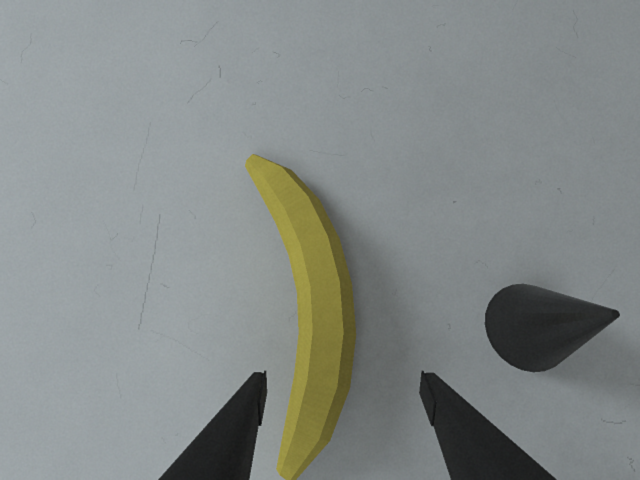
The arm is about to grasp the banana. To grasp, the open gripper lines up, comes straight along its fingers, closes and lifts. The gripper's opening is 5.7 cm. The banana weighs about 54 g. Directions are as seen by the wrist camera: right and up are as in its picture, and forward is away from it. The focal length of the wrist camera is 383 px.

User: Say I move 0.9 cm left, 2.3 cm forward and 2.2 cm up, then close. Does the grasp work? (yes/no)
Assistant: no

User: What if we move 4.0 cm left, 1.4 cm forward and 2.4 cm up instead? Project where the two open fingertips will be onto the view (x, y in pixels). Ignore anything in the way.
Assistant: [174, 311] and [314, 311]

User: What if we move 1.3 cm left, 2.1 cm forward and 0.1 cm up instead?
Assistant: [243, 362] and [377, 362]

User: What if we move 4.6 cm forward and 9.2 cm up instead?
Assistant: [279, 160] and [395, 161]

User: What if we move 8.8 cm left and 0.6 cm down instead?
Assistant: [29, 396] and [183, 396]

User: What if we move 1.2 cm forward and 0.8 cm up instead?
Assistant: [270, 351] and [412, 352]

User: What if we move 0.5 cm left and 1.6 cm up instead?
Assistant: [253, 337] and [406, 338]
